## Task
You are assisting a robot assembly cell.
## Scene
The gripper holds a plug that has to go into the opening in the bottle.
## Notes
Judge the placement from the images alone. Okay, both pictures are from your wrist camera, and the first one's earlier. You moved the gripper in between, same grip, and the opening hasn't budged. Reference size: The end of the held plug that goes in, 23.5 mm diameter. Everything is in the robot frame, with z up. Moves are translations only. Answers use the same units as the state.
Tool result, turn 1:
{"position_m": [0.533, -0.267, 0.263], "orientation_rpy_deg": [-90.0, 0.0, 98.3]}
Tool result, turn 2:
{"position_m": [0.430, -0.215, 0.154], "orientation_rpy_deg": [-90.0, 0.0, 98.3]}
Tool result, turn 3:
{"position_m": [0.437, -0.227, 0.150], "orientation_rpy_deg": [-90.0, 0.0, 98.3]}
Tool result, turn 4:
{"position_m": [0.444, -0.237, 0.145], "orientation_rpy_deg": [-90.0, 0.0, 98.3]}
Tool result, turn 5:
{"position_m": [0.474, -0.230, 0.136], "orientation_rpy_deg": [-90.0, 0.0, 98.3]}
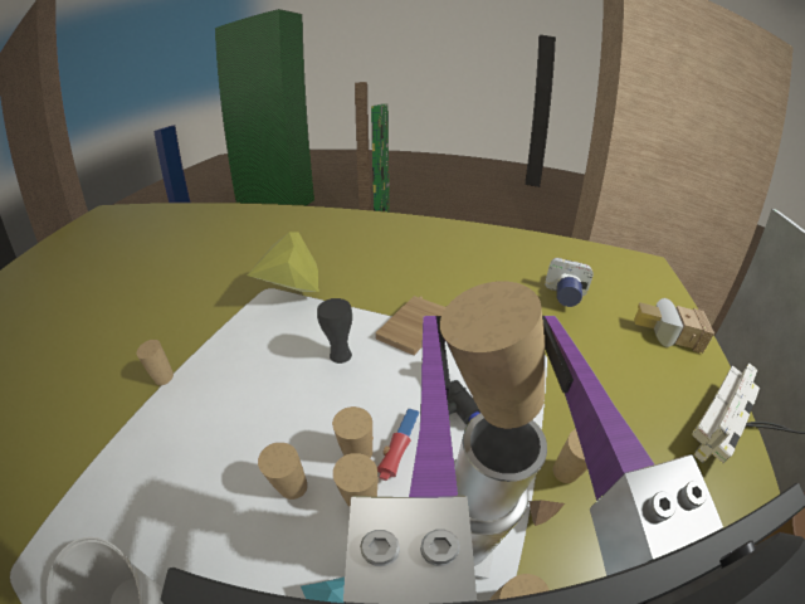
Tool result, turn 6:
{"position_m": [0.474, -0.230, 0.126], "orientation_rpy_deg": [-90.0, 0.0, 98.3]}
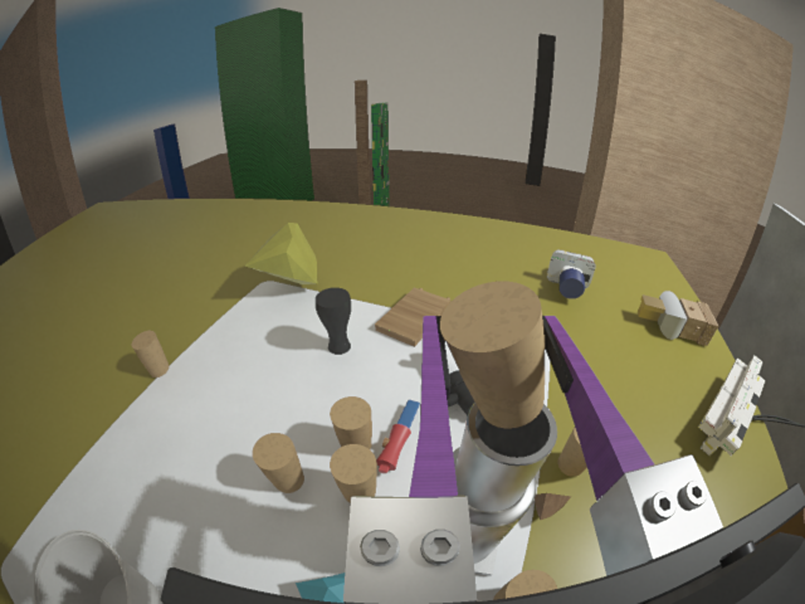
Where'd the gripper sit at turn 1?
[0.533, -0.267, 0.263]
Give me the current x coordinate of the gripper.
0.474 m
